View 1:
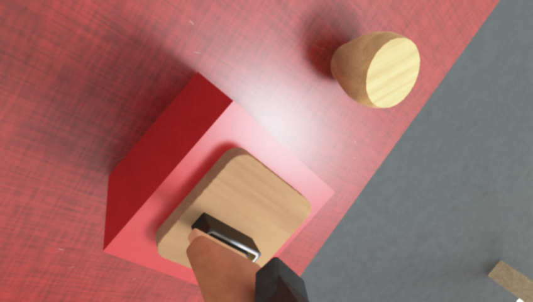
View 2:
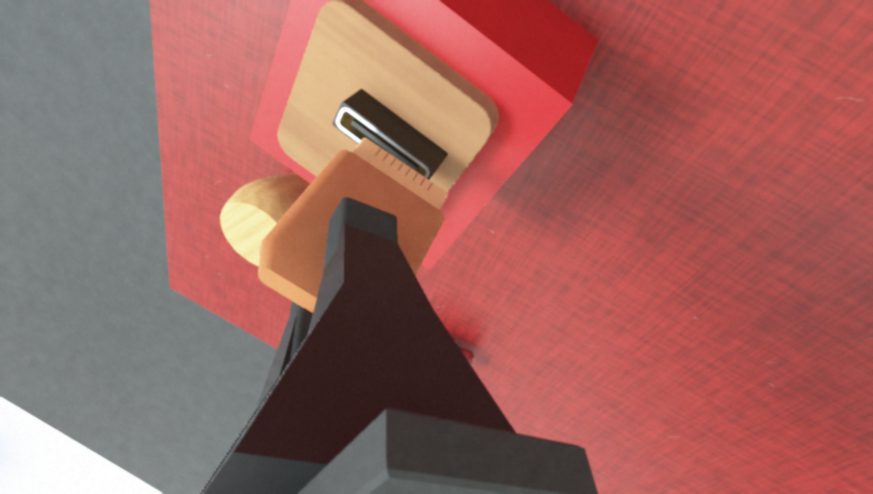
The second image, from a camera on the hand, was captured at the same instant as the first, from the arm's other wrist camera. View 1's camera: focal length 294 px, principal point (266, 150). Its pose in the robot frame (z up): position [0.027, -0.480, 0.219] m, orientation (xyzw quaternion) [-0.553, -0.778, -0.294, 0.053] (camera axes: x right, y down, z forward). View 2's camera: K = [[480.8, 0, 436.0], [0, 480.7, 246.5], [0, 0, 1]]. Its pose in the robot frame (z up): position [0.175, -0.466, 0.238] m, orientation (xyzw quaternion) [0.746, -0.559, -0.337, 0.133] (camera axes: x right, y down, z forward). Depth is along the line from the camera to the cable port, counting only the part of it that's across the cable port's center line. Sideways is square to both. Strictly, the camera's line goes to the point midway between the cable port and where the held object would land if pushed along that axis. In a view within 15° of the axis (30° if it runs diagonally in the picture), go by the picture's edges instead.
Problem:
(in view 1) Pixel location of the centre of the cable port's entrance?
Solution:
(231, 249)

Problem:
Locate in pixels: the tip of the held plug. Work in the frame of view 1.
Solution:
(218, 246)

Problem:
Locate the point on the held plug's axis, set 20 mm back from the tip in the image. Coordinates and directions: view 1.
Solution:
(235, 277)

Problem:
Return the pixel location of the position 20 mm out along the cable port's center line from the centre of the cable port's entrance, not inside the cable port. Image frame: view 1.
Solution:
(247, 284)

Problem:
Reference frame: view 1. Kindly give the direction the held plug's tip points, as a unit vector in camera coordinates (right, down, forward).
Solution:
[-0.44, -0.26, 0.86]

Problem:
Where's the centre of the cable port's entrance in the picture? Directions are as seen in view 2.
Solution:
(382, 147)

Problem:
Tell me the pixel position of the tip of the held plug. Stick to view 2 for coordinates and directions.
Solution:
(404, 170)

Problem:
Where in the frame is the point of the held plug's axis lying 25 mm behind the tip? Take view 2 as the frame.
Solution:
(365, 227)

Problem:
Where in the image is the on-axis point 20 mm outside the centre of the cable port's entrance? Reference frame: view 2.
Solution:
(349, 179)

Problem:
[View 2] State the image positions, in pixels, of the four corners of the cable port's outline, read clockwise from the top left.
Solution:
(344, 109), (428, 171), (419, 183), (338, 123)

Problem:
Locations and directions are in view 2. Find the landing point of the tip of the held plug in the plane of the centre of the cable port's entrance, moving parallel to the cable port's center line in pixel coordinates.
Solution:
(407, 165)

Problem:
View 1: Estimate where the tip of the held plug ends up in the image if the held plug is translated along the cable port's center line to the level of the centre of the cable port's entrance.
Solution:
(216, 242)

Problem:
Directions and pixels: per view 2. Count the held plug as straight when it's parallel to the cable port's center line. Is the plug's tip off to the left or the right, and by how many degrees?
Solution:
The left, 5°

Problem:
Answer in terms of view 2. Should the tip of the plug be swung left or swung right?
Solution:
It should be swung right.

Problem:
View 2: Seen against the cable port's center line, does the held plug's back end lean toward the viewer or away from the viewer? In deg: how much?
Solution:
7° away

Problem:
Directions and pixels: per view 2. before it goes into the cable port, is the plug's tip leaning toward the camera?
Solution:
yes

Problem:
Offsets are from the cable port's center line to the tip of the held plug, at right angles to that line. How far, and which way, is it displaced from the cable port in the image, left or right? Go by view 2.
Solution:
9 mm right

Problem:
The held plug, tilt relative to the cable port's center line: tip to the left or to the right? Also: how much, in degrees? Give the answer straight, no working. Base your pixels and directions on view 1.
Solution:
4° left

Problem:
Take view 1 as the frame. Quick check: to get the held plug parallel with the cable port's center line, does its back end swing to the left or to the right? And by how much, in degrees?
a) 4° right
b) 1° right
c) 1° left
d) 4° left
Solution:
d
